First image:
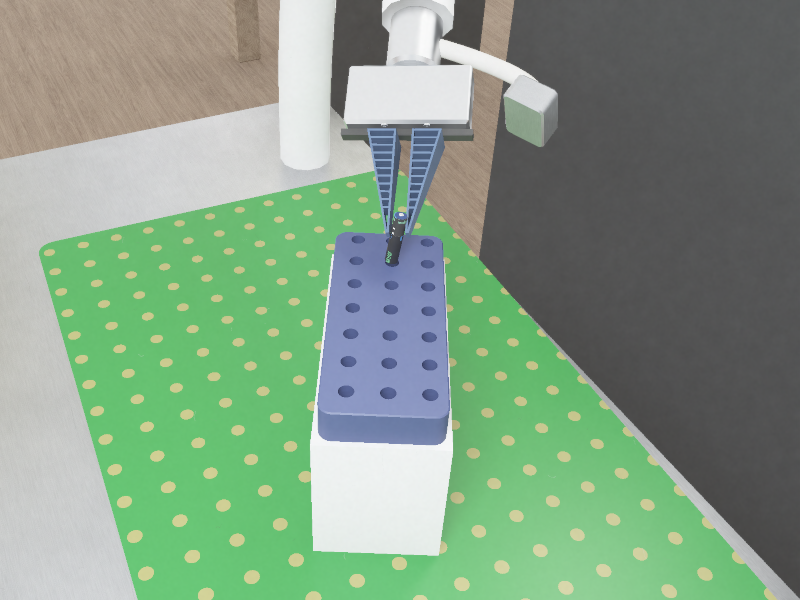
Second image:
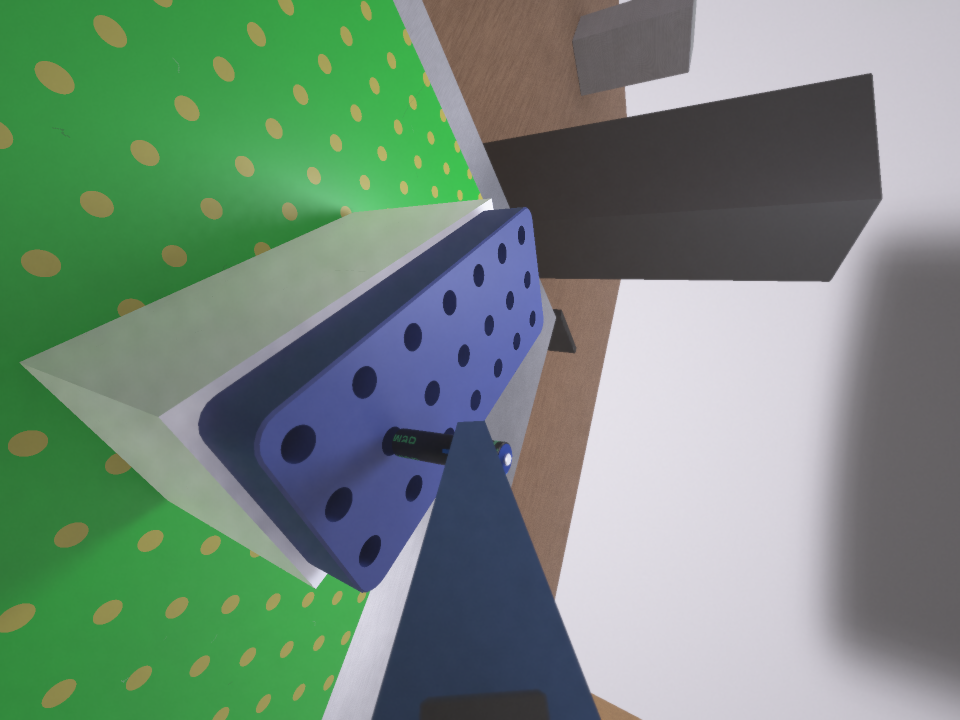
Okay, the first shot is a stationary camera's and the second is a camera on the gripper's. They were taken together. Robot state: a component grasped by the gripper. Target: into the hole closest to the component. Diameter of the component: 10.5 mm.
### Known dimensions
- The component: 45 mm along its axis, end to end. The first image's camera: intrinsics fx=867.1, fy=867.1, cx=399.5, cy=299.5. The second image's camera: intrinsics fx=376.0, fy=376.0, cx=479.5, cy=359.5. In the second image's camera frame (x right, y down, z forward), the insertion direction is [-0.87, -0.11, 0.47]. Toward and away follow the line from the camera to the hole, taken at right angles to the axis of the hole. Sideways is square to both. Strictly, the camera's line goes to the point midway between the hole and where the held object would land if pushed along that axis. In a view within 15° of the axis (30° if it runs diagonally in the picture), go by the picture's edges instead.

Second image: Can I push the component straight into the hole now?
No. Swing the component's tail end 5° toward the bottom of the picture and 6° further from the camera, pivoting on its tip. Move the component 1.4 mm nearer to the camera. Then push it straight in.
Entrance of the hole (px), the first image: [392, 262]
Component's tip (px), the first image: [391, 260]
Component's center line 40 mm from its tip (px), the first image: [400, 219]
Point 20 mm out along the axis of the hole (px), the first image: [393, 242]
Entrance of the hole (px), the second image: [392, 441]
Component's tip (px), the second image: [401, 442]
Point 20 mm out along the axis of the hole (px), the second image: [436, 453]
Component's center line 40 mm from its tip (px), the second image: [494, 457]
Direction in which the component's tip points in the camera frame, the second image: [-0.85, 0.00, 0.53]
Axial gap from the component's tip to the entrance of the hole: 3.1 mm
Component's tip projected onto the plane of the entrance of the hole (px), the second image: [394, 440]
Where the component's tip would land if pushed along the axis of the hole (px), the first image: [391, 263]

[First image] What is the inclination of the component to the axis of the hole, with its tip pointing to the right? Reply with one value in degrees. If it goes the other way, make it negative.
-7
